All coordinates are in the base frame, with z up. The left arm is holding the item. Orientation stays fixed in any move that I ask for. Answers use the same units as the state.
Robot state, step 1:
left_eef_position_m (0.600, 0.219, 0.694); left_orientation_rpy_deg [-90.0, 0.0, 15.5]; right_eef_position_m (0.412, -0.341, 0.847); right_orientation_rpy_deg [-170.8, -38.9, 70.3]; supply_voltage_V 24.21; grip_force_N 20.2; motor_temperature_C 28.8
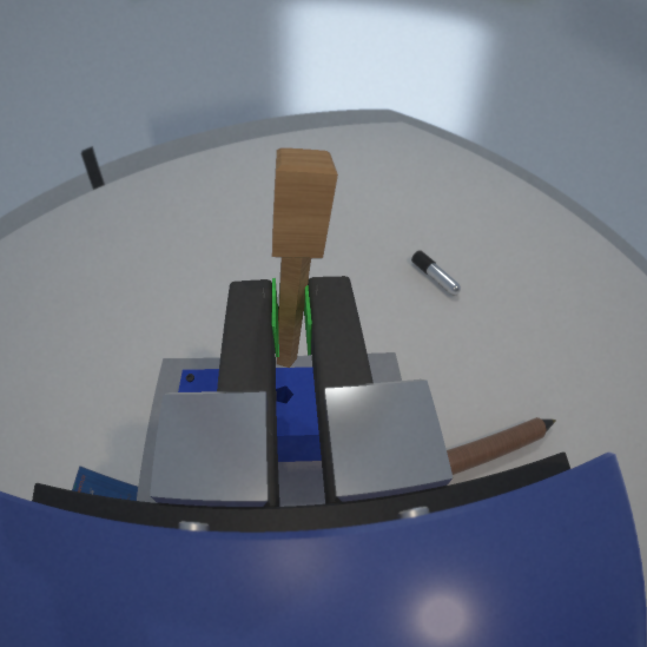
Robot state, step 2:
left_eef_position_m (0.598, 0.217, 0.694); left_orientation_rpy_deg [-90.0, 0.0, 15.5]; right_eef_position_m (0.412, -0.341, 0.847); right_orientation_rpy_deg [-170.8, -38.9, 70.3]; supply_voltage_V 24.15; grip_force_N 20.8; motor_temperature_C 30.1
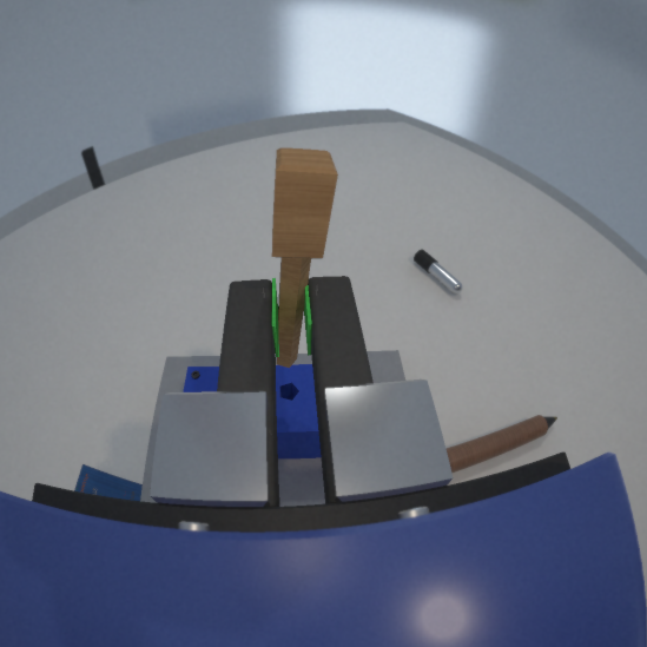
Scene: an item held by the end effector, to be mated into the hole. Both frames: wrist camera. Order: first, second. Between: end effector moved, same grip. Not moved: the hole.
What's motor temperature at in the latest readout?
30.1 C
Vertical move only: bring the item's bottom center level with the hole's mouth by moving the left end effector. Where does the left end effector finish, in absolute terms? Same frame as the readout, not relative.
(0.598, 0.217, 0.665)
